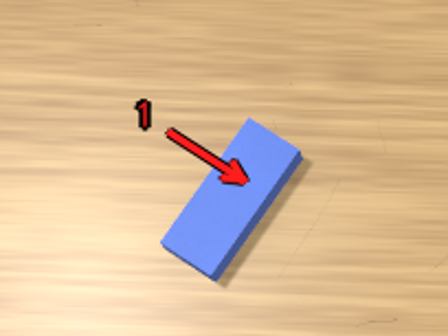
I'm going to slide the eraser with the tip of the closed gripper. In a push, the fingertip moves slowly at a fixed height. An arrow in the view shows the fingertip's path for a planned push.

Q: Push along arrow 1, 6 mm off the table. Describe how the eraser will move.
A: It slides, and turns clockwise by about 25° (seen from above).
